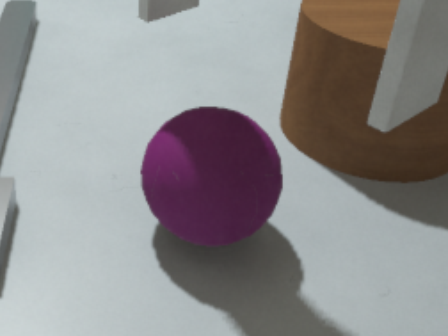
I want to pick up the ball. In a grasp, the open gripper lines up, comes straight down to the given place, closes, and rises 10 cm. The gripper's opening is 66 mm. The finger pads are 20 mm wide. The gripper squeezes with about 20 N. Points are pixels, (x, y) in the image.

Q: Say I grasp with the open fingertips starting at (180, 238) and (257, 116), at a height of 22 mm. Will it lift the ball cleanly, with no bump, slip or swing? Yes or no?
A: Yes
